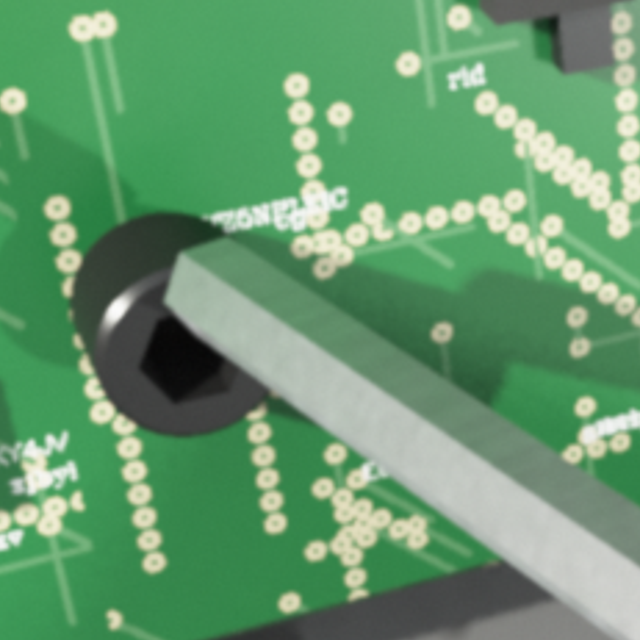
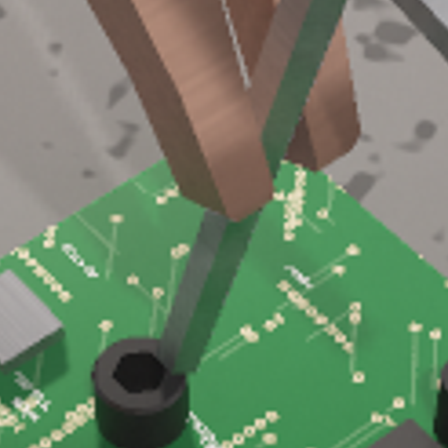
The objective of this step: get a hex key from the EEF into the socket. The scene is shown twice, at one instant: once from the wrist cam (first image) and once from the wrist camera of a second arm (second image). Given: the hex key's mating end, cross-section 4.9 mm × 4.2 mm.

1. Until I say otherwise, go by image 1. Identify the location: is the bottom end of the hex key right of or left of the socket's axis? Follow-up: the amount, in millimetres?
right, 2.2 mm
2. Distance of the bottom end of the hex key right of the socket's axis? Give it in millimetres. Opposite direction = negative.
2.2
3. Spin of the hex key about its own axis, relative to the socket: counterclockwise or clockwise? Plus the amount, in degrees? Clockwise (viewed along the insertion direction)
0°
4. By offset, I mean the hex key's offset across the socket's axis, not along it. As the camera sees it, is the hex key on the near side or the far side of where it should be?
the near side
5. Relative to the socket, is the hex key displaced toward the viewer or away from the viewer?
Toward the viewer
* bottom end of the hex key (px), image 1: (208, 283)
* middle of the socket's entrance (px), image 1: (194, 355)
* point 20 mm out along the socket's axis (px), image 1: (301, 563)
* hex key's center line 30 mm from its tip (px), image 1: (585, 544)
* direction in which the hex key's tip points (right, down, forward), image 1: [-0.64, -0.40, 0.65]
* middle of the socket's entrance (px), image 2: (139, 372)
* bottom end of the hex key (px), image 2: (179, 354)
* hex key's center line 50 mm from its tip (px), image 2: (284, 76)
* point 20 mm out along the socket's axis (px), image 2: (133, 237)
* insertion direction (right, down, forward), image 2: [0.05, 0.62, 0.78]
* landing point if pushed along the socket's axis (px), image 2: (179, 358)
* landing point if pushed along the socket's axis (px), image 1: (205, 276)
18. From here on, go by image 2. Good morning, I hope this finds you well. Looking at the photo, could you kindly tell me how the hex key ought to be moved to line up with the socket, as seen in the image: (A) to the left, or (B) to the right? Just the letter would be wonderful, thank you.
A
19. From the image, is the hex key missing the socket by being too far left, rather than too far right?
No
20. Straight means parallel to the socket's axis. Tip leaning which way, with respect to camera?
Away from the camera.
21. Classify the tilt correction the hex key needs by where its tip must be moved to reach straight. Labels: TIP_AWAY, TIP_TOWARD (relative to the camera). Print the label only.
TIP_TOWARD
